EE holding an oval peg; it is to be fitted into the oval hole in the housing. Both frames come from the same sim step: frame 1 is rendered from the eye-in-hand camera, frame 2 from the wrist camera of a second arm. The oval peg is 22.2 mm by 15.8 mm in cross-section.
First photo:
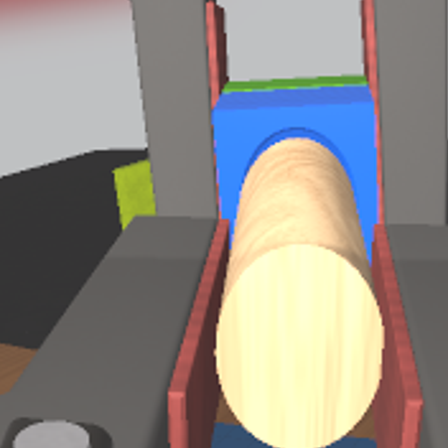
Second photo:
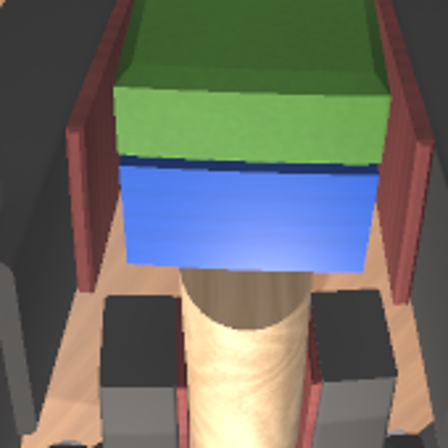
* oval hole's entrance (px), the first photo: x=299, y=205
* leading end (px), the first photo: x=297, y=218
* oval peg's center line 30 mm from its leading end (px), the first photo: x=299, y=318
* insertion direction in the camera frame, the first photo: [0.03, -0.28, 0.96]
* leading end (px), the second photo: x=245, y=256
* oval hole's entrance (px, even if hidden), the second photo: x=249, y=169
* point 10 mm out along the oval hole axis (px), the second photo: x=246, y=230
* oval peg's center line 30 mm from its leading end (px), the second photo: x=245, y=392
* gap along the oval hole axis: 12.2 mm
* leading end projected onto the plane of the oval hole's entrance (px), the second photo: x=248, y=183
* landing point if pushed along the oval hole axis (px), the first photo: x=298, y=190
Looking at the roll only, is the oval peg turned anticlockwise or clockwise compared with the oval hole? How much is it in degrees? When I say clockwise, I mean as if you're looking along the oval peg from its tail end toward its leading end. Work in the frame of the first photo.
clockwise, 4°
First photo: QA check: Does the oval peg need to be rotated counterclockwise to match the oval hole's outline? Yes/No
Yes
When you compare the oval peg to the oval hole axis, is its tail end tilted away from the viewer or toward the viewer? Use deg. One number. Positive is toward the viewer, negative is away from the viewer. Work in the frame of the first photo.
0
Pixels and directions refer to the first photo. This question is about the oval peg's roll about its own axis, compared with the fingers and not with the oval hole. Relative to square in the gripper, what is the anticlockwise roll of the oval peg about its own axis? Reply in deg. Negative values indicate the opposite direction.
1
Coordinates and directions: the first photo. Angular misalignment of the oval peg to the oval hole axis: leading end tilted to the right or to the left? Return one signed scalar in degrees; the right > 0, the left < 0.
-1
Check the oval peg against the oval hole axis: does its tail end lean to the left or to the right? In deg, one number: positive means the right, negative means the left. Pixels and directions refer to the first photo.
1
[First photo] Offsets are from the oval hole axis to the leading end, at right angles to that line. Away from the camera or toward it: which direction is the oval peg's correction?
Away from the camera.
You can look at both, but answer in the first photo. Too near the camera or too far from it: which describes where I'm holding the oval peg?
Too near the camera.
